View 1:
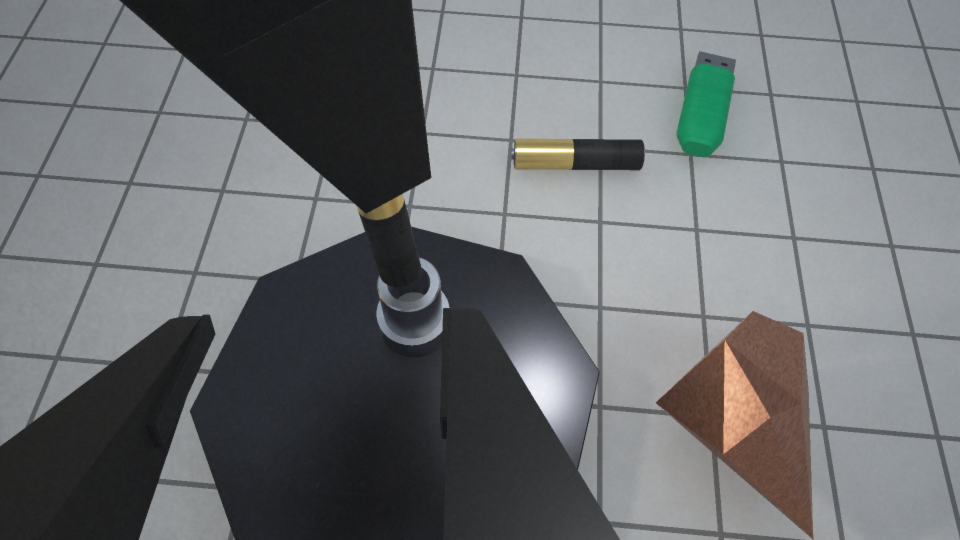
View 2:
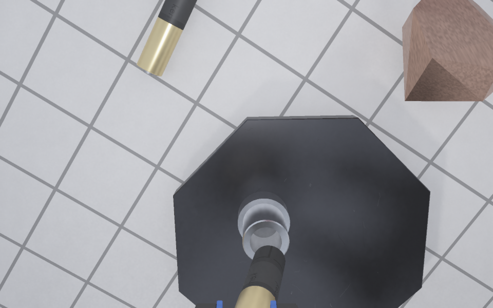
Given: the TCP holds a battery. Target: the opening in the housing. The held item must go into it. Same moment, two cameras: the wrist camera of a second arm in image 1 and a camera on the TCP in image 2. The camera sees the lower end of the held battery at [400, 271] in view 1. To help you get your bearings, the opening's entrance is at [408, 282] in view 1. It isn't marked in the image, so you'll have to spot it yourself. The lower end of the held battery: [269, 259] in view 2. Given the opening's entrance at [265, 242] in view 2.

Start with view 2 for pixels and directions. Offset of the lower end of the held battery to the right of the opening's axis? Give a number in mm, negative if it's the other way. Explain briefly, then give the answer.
Tip at [269, 259], opening at [265, 242]
Gap along the axis ≈ 8.9 mm
Pushed straight in, it lands at [268, 247]
Its miss has a component of 1.7 px to the right
Scale that way ≈ 2.85 px/mm
Offset = 1.7 / 2.85 = 0.6 mm
=> 0.6
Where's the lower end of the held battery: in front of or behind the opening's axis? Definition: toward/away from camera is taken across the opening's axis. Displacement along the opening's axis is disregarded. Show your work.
View 2: tip at [269, 259], opening at [265, 242]
View 1: tip at [400, 271], opening at [408, 282]
Let g be the gap along the axis, d the offset away from view 2's camera, and s the offset to the right in view 2
s ≈ 0.6 mm
In view 2 it looks 5.6 mm out along the axis: 0.43 g + 0.9 d = 5.6
In view 1 it looks 3.1 mm out along the axis: 0.48 g - 0.35 d - 0.8 s = 3.1
Solving: g = 8.9 mm, d = 2.0 mm
=> Behind
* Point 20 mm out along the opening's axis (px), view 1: [402, 242]
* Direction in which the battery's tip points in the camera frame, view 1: [0.09, 0.63, 0.77]
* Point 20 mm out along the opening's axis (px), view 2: [269, 271]
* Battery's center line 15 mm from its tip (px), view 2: [262, 284]
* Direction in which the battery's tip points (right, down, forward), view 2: [0.20, -0.24, 0.95]
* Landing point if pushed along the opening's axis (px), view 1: [403, 288]
